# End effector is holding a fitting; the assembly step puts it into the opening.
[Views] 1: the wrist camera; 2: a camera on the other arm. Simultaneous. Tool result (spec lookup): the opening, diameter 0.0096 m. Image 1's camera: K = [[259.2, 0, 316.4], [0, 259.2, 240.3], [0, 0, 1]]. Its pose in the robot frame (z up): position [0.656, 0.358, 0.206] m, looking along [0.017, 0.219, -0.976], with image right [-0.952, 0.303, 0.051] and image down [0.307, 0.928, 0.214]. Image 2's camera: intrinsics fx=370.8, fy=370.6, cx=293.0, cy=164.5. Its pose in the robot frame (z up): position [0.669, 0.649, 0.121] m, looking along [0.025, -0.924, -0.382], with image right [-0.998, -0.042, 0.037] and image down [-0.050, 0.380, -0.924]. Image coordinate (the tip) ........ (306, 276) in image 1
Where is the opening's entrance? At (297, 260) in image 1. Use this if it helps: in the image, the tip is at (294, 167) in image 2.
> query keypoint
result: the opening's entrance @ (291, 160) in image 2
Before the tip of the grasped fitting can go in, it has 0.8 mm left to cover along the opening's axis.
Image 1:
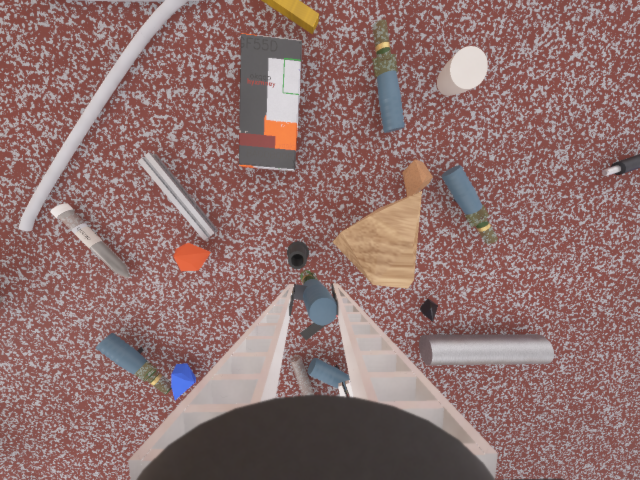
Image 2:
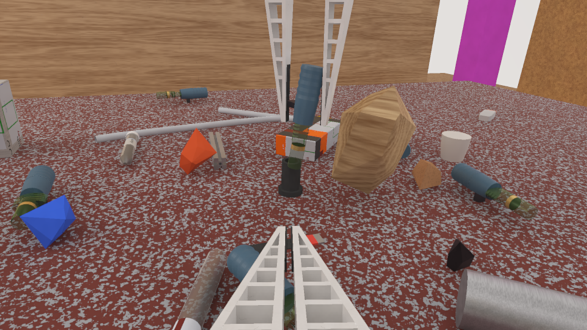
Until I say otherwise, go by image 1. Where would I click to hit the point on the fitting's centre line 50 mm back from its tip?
(317, 299)
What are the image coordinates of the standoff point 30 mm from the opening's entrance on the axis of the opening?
(296, 274)
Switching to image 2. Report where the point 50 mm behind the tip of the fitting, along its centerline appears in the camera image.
(308, 92)
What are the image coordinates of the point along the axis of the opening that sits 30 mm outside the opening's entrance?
(293, 119)
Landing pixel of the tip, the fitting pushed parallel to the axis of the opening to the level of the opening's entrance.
(294, 168)
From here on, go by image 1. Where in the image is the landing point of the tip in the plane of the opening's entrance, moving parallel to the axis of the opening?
(306, 275)
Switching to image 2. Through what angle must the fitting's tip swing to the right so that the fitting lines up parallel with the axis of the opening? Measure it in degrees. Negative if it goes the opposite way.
+8
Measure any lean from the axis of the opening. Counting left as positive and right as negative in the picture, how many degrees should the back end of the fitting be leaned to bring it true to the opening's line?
8°
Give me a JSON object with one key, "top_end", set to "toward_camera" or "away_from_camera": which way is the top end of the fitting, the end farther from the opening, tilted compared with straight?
{"top_end": "away_from_camera"}
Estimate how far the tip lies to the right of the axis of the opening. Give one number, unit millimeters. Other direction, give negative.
+2.0
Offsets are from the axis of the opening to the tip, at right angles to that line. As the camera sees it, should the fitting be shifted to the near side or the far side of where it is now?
the far side
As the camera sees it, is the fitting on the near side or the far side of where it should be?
the near side
